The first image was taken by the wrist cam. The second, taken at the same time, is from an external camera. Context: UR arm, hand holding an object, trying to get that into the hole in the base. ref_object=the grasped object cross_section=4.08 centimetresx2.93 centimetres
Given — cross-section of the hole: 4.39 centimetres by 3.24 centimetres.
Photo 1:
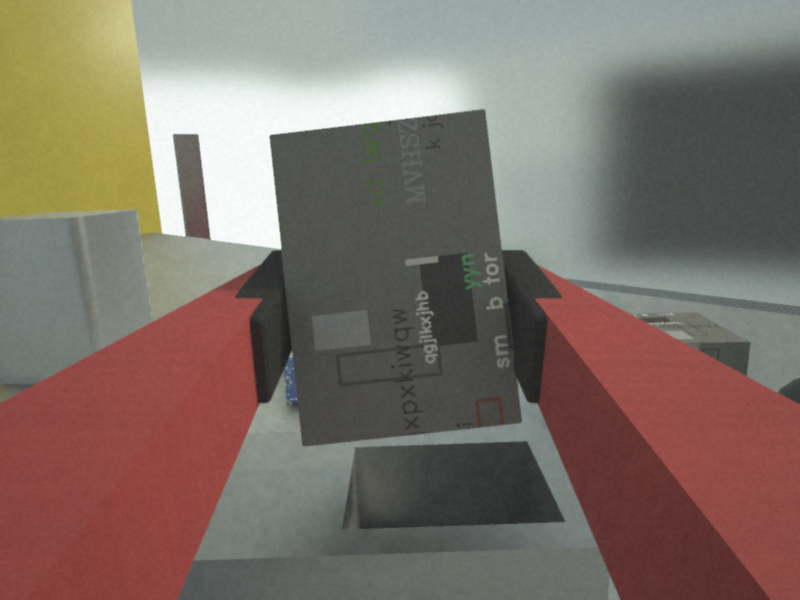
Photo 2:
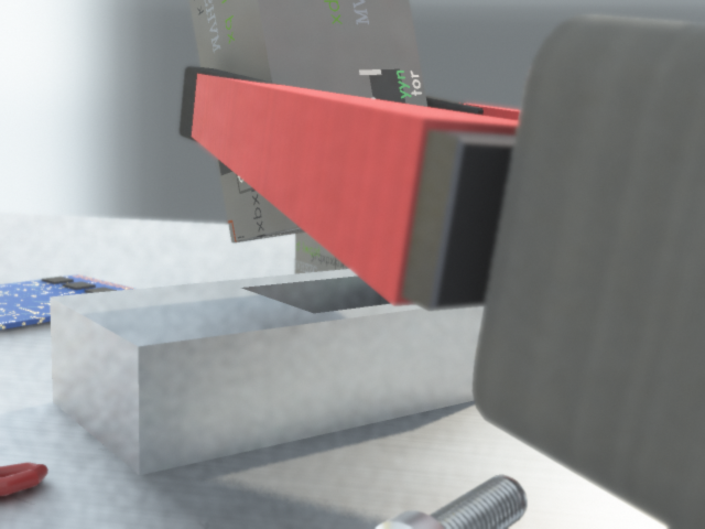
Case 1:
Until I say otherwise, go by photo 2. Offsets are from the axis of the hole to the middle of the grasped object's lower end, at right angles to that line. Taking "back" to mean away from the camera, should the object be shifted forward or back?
back
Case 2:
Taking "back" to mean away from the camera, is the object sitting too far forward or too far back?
too far forward
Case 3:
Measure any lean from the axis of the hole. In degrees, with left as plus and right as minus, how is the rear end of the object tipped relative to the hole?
+12°
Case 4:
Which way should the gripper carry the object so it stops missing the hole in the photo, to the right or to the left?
It should carry it to the right.
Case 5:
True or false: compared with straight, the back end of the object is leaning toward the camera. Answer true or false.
false
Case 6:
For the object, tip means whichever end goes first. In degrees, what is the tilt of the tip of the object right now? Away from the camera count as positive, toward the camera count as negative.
-9°
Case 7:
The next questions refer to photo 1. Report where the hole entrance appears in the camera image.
[446, 479]
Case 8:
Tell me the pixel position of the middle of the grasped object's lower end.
[411, 418]
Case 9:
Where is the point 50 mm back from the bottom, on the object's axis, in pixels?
[385, 185]
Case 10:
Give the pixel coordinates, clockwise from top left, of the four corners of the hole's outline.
[355, 447], [527, 441], [565, 522], [341, 529]
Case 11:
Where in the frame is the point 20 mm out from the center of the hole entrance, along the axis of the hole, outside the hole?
[444, 396]
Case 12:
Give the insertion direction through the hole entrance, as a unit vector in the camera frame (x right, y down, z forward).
[0.04, 0.98, 0.22]
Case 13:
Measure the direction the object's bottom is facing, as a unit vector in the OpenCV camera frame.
[0.11, 0.99, -0.02]
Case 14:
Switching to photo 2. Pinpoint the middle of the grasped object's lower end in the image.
[338, 225]
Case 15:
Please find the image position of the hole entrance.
[351, 291]
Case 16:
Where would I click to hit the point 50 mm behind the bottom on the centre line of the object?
[301, 12]
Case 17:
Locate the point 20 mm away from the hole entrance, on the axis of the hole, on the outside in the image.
[354, 209]
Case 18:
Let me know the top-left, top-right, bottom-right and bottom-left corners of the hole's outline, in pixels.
[239, 287], [381, 273], [463, 294], [313, 313]
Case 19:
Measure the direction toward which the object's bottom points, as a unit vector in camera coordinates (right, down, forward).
[0.17, 0.99, 0.01]
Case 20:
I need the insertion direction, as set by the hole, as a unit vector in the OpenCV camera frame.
[-0.03, 0.99, 0.16]
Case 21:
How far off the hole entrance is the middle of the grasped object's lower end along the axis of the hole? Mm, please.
17.0 mm
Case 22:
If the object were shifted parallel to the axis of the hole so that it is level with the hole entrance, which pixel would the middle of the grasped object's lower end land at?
[336, 296]
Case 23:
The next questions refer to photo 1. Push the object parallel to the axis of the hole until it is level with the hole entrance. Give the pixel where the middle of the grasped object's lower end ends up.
[414, 490]
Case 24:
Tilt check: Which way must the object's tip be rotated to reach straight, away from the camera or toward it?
The tip must be rotated 14° away from the camera.
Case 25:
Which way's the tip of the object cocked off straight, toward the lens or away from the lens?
Toward
